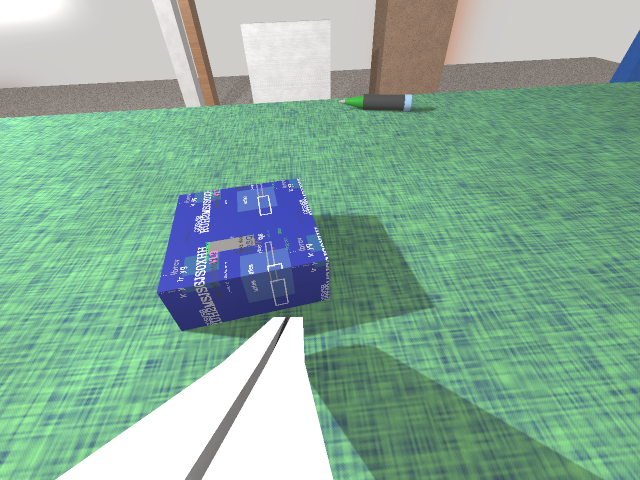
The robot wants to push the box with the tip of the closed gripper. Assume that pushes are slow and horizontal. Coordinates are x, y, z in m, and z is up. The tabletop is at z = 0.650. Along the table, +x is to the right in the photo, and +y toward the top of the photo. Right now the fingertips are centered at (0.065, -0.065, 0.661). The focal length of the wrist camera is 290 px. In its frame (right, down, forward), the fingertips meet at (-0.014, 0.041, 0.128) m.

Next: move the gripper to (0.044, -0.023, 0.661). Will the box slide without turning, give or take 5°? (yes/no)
yes

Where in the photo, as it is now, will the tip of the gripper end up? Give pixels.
(256, 264)

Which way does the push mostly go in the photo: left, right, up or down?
up

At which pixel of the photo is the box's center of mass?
(248, 243)

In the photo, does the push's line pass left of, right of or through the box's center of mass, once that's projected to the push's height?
Through it

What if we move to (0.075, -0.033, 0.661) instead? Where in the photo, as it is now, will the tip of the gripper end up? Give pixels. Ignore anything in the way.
(313, 277)

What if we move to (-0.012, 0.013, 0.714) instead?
(144, 147)
